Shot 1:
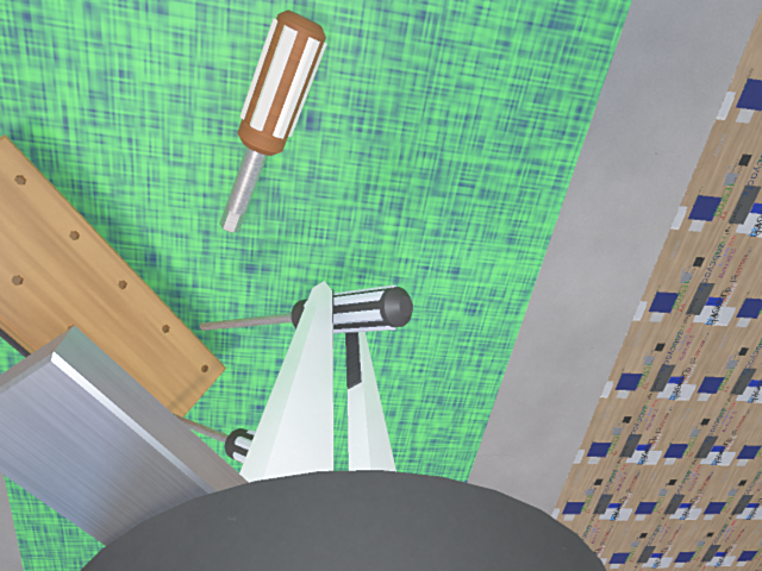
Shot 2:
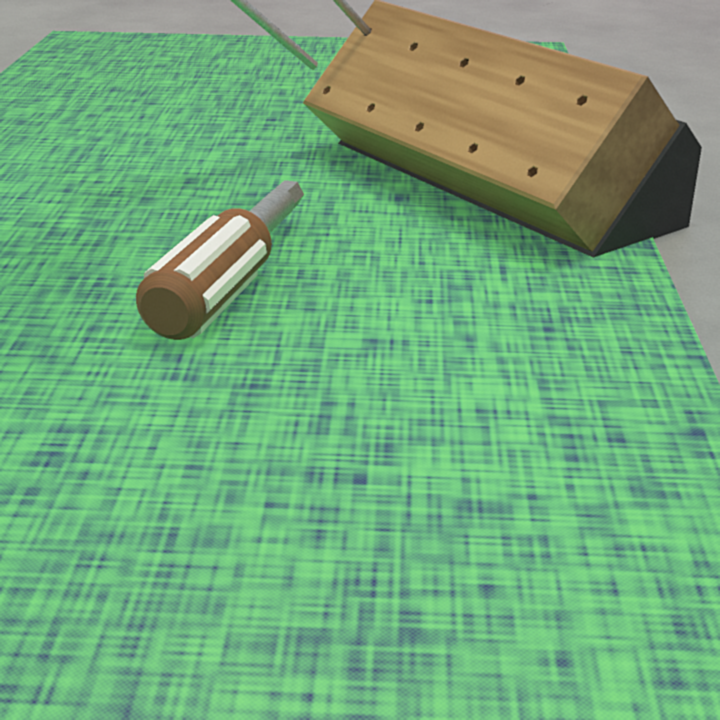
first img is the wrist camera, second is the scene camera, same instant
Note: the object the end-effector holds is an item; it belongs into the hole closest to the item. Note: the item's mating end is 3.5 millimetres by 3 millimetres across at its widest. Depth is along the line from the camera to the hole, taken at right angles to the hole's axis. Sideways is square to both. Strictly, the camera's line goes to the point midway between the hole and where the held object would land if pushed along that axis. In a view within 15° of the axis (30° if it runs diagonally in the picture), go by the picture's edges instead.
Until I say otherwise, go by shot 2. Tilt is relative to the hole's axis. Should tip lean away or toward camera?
toward

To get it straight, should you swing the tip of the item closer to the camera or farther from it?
closer

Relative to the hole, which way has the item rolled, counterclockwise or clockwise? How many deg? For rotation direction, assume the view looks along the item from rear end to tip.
Can't tell exactly from this view: somewhere between 6.0° clockwise and 33.0° counterclockwise. I'd look again from closer, or from another side.

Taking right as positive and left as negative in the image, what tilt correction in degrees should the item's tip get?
-3.5°

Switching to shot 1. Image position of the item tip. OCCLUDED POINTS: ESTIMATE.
(203, 326)

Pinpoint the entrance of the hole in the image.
(166, 328)

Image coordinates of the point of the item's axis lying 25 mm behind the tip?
(232, 323)

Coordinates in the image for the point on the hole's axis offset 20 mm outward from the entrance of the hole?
(184, 331)

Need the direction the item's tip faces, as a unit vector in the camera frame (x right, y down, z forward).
[-0.70, 0.10, 0.70]

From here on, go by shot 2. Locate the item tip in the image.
(314, 66)

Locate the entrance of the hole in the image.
(370, 107)

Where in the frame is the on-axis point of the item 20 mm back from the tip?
(278, 35)

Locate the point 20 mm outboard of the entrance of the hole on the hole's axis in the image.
(339, 75)

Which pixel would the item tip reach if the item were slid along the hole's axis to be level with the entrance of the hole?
(364, 116)

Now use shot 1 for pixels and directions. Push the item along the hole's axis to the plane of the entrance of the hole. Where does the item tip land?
(172, 323)
